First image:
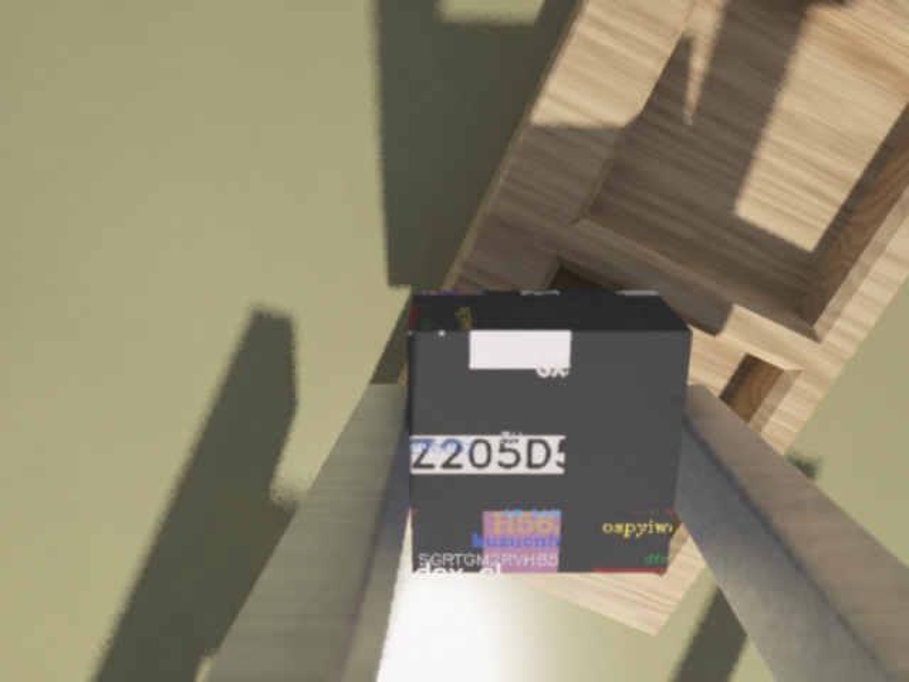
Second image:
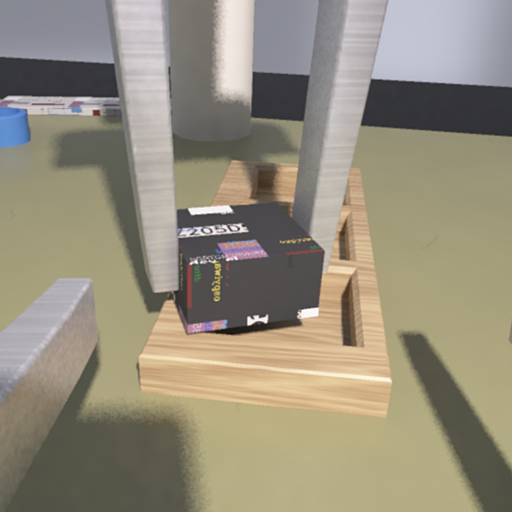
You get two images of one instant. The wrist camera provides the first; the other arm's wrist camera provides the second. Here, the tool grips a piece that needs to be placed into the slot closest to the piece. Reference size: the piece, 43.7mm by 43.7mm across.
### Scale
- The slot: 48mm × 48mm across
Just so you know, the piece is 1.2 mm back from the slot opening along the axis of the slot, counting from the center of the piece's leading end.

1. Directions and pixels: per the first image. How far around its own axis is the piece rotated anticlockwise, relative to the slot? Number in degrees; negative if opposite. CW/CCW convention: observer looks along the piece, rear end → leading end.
25

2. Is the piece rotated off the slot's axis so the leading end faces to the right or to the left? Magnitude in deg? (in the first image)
left, 2°

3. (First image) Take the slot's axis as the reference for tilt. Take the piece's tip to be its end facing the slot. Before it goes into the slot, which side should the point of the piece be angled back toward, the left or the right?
It should be angled back toward the right.

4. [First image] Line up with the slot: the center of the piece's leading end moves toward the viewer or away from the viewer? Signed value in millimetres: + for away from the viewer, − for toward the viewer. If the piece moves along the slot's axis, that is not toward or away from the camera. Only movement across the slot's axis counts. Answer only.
10.6

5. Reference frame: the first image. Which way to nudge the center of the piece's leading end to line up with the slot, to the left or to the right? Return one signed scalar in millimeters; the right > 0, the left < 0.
14.0

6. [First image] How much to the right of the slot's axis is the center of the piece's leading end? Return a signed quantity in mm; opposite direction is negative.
-14.0
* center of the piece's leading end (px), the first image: [530, 401]
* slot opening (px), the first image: [613, 428]
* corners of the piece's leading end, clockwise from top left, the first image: [414, 290], [654, 290], [635, 501], [417, 501]
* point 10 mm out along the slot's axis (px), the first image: [622, 452]
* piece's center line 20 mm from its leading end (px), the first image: [541, 449]
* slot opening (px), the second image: [285, 296]
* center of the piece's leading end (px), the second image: [235, 291]
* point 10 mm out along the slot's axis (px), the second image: [286, 271]
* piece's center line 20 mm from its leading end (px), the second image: [237, 239]
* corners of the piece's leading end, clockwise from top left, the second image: [162, 270], [272, 258], [317, 315], [187, 333]
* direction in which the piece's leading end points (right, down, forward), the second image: [-0.04, 0.90, 0.43]
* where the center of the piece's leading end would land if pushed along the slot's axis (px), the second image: [235, 294]
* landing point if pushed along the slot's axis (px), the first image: [529, 398]

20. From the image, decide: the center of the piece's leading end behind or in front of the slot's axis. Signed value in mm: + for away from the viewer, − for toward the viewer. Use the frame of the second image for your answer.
0.1

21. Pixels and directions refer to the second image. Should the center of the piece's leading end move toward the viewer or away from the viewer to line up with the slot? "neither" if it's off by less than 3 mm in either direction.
neither
